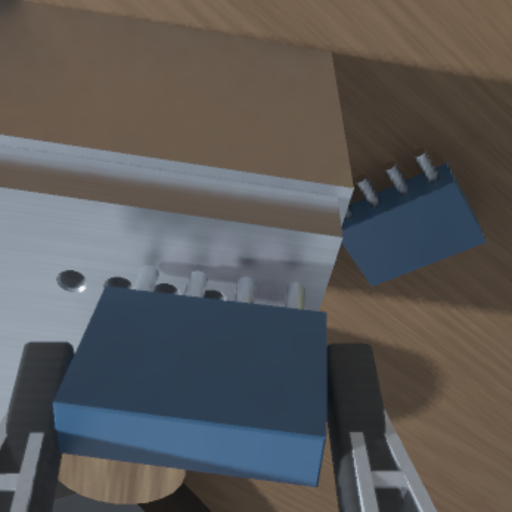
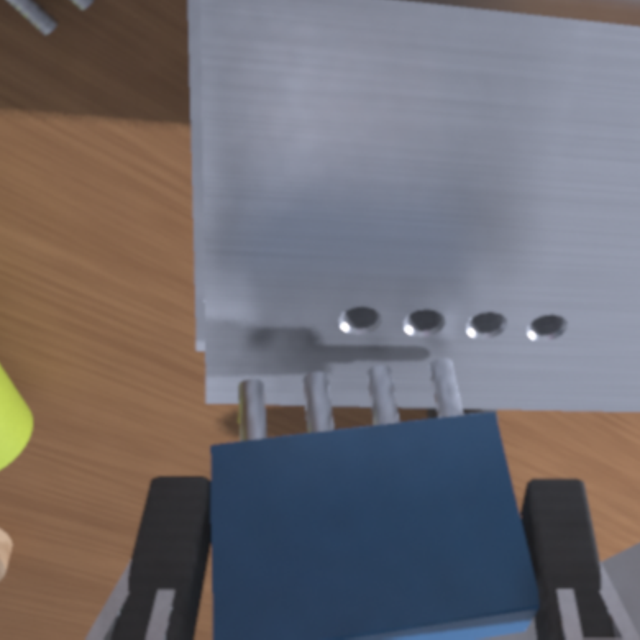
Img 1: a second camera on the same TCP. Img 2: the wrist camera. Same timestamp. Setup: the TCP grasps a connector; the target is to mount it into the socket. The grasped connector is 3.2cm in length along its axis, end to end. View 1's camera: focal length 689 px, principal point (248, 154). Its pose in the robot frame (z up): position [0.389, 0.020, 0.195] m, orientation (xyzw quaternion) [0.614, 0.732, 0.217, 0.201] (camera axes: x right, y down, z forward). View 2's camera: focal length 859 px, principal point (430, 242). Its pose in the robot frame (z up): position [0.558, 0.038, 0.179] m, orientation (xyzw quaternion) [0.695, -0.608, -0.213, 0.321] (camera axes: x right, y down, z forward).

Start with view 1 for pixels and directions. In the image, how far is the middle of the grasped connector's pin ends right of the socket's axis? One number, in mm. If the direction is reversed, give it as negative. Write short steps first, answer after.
Leading end at (222, 281), socket at (142, 291)
Gap along the axis ≈ 2.6 mm
Pushed straight in, it lands at (223, 270)
Its miss has a component of 76.9 px right
Scale that way ≈ 5.95 px/mm
Offset = 76.9 / 5.95 = 12.9 mm
Final answer: 12.9

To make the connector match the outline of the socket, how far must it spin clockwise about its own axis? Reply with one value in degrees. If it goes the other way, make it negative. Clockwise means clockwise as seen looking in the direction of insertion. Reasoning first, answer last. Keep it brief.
Across its leading end, its midline runs from (141, 272) to (304, 291)
Matched to the socket, that would run from (142, 265) to (302, 298)
So it's rolled about 6° counterclockwise
Final answer: 6

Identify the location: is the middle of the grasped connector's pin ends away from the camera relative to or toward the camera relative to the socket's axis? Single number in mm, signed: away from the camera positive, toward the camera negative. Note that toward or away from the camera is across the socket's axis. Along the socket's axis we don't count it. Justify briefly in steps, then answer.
View 1: leading end at (222, 281), socket at (142, 291)
View 2: leading end at (347, 374), socket at (455, 324)
Let g be the gap along the axis, d the offset away from view 1's camera, and s the offset to the right in view 1
s ≈ 12.9 mm
In view 1 it looks -3.8 mm out along the axis: 0.73 g + 0.69 d - 0.05 s = -3.8
In view 2 it looks 4.3 mm out along the axis: 0.78 g - 0.61 d - 0.17 s = 4.3
Solving: g = 2.6 mm, d = -7.3 mm
Final answer: -7.3

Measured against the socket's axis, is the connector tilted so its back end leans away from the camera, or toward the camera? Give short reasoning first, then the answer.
Leading end at (222, 281)
30 mm back along its center line: (190, 432)
If it were straight, that would be at (208, 450)
The difference has a component of 14.2 px toward the camera
At about 4.69 px/mm, that's 14.2 / 4.69 = 3.0 mm
Its back end leans asin(3.0 / 30) = 6° that way, so its leading end points away from the camera
Final answer: Toward

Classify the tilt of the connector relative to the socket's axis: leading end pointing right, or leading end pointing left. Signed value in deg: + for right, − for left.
5
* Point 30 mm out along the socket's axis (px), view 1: (108, 452)
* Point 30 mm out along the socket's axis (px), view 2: (489, 553)
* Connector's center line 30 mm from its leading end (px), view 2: (378, 622)
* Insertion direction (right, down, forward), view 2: [-0.09, -0.70, 0.70]
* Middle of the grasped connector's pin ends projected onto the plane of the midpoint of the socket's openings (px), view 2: (346, 358)

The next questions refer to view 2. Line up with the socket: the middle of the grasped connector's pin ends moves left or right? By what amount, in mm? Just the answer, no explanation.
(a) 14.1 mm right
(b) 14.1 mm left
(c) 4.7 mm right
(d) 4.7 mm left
a

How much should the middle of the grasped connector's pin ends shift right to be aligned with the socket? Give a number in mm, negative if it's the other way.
14.1
